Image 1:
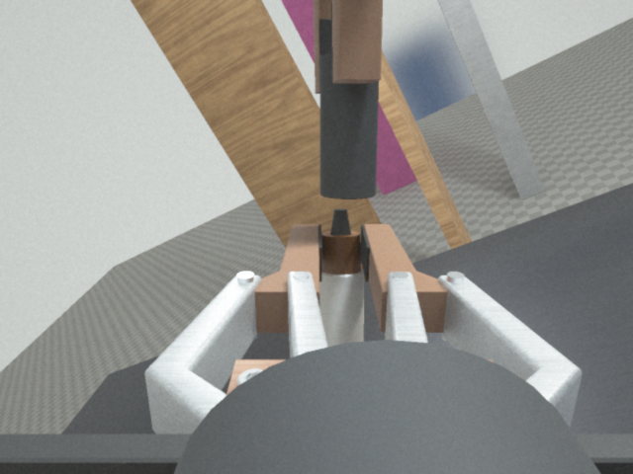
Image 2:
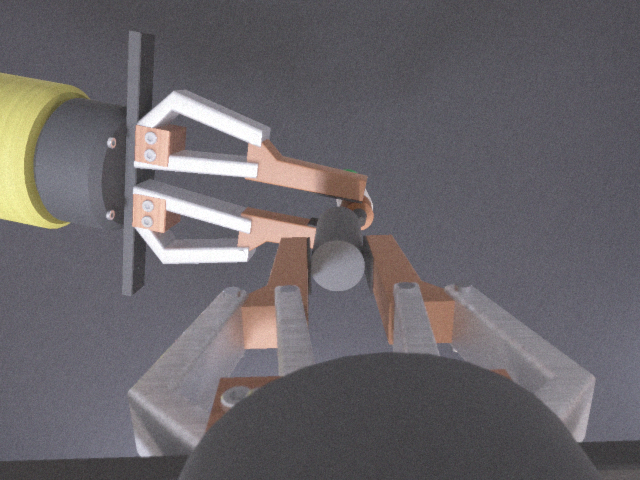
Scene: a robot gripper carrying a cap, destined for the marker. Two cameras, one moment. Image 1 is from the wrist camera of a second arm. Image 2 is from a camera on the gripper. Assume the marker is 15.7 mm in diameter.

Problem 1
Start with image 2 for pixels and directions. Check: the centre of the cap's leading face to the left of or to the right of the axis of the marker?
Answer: Left
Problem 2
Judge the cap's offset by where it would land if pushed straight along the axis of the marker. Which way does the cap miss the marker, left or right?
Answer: left
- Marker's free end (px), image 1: (340, 209)
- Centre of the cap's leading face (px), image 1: (347, 194)
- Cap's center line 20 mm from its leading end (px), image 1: (348, 136)
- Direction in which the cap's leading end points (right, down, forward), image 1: [0.00, 0.97, 0.25]
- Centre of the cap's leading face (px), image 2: (338, 227)
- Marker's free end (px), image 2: (360, 222)
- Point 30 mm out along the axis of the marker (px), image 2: (368, 243)
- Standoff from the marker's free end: 6.5 mm
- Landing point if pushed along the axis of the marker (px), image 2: (337, 223)
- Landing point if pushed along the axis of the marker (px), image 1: (347, 213)
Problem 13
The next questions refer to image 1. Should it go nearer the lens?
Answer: No
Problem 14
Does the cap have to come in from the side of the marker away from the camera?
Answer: No
